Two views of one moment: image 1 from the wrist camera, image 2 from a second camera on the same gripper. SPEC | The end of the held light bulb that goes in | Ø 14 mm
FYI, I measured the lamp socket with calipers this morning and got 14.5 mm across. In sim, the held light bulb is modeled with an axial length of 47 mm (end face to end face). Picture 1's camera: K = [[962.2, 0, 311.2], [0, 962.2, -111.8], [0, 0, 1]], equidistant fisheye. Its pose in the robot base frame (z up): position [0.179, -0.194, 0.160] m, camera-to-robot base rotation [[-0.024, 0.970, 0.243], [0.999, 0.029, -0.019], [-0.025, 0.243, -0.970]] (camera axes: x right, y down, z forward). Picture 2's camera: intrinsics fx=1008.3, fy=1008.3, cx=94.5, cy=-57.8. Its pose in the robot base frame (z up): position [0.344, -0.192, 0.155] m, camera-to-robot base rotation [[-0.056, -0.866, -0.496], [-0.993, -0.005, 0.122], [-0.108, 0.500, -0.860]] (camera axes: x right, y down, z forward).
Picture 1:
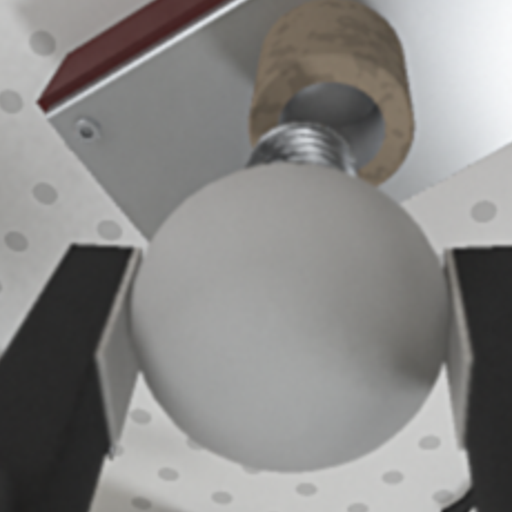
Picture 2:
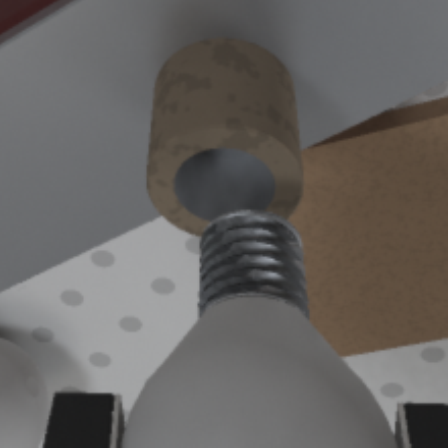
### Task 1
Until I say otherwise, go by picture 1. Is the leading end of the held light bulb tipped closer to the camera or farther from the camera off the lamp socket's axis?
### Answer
farther

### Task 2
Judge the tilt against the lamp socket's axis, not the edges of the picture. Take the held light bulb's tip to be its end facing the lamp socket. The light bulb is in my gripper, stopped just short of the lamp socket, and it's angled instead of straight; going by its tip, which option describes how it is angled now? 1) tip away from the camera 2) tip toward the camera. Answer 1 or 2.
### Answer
1

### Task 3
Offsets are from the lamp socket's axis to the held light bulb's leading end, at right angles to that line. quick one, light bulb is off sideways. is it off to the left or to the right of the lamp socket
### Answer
to the left

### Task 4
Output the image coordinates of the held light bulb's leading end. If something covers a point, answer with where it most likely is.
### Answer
[302, 169]

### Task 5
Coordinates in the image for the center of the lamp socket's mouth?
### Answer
[331, 130]

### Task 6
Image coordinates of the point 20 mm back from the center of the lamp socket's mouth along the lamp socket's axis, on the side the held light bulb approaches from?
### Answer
[330, 211]

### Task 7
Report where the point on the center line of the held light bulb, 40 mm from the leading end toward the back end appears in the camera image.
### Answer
[286, 371]

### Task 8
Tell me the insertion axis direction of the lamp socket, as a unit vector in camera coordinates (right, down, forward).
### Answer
[0.03, -0.24, 0.97]

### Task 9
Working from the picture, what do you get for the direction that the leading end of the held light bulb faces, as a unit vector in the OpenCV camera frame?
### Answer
[0.03, -0.18, 0.98]

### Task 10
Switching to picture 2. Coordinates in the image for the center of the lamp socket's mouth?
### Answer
[224, 186]

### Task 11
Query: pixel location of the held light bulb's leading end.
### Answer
[251, 242]

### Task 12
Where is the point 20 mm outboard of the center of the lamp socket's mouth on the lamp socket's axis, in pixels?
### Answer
[224, 298]

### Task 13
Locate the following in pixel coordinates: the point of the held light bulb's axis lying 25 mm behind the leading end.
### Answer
[256, 417]

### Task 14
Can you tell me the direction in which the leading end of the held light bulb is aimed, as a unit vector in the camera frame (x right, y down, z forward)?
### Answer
[0.10, -0.55, 0.83]

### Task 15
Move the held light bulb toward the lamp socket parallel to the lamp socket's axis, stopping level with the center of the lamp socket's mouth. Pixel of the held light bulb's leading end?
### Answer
[249, 187]

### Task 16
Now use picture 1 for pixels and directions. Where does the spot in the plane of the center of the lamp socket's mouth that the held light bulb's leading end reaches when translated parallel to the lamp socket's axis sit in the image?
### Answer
[305, 129]

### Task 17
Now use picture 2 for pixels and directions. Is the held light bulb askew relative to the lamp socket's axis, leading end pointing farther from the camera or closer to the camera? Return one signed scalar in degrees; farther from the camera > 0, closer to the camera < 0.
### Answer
-3

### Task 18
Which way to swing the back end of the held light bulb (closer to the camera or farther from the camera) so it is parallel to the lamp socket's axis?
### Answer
closer

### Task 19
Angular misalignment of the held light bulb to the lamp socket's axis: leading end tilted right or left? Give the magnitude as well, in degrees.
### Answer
0°
